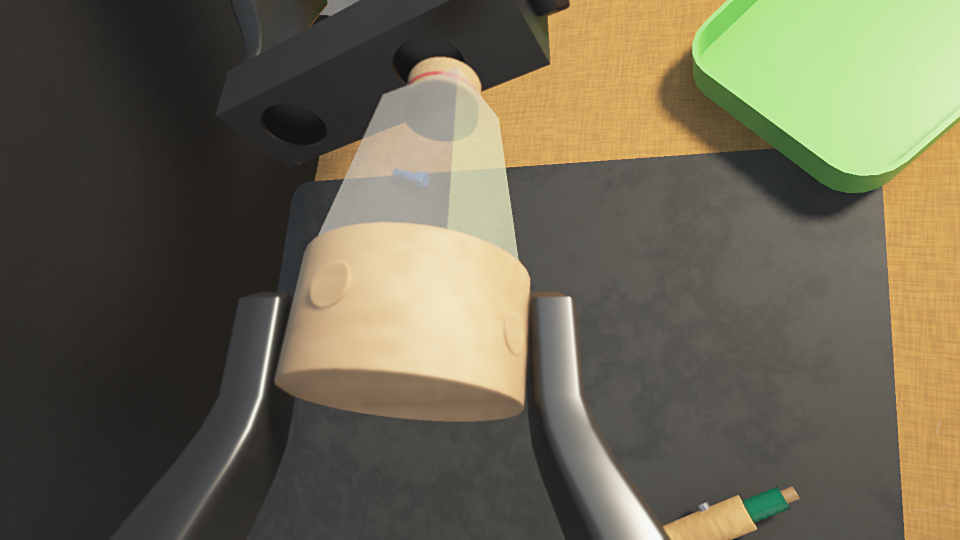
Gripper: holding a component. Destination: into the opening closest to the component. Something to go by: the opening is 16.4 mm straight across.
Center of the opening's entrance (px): (429, 67)
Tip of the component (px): (445, 83)
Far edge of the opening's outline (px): (428, 92)
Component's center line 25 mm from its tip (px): (431, 184)
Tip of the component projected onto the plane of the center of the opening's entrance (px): (447, 39)
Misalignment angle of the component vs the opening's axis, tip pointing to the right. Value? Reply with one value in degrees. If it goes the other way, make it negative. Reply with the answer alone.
3.6
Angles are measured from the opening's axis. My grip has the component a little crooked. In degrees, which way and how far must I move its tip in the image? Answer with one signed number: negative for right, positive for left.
3.6°
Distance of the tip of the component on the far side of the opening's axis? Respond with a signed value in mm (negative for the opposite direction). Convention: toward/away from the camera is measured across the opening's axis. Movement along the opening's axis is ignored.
-9
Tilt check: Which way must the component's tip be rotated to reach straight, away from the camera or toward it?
The tip must be rotated 2.7° away from the camera.
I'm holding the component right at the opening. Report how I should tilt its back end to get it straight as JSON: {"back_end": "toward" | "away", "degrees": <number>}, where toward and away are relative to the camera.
{"back_end": "toward", "degrees": 2.7}
